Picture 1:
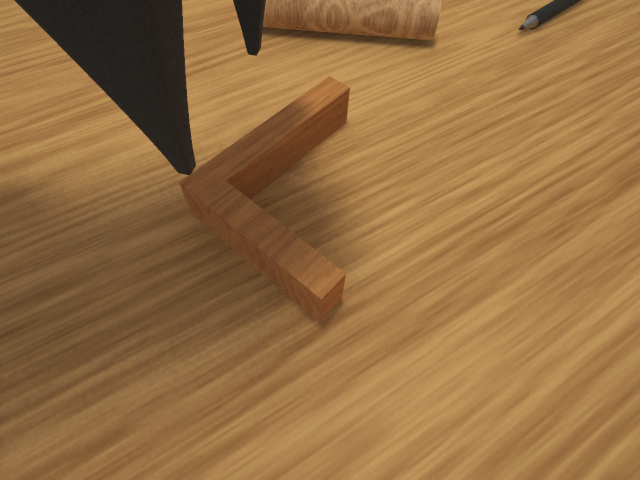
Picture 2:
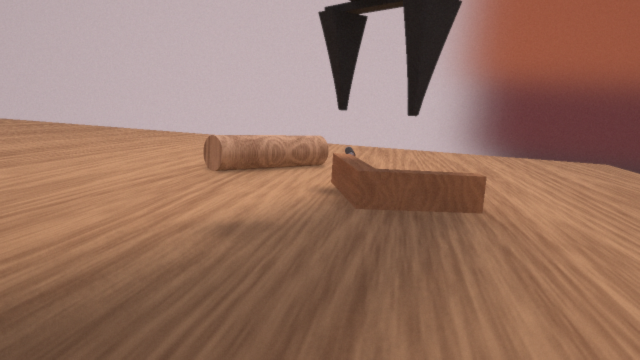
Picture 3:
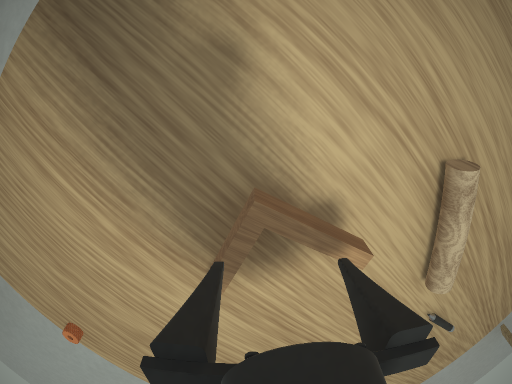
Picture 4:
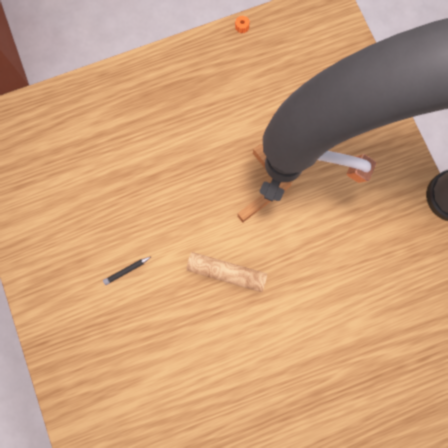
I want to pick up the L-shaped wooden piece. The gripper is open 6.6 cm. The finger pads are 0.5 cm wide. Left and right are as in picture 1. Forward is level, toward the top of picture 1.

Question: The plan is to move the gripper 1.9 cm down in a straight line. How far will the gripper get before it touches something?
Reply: All the way
